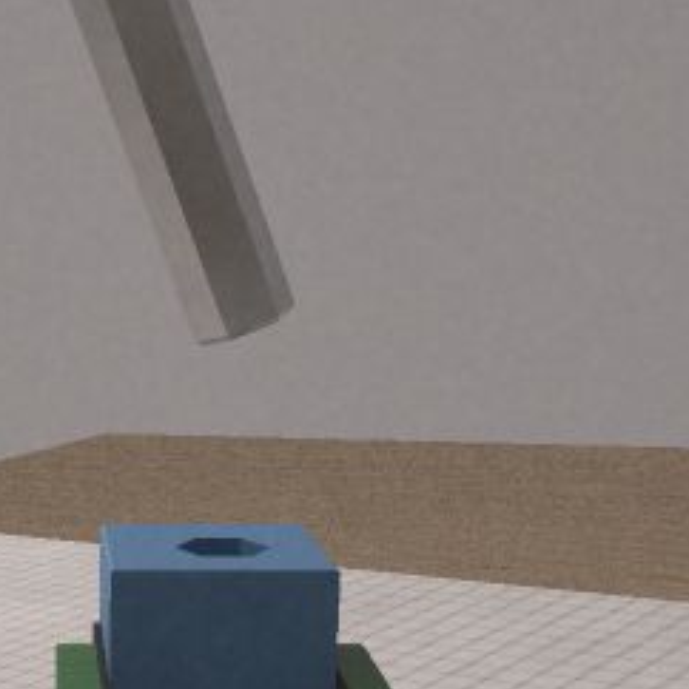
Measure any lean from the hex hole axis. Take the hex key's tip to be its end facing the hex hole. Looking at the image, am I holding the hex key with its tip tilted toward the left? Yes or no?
No
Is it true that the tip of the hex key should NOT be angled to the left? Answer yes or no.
no
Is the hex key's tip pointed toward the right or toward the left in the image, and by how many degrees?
Toward the right, 21°
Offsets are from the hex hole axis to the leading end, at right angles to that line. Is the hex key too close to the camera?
Yes.
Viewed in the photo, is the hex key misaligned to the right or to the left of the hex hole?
Right
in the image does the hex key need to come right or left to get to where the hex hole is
left
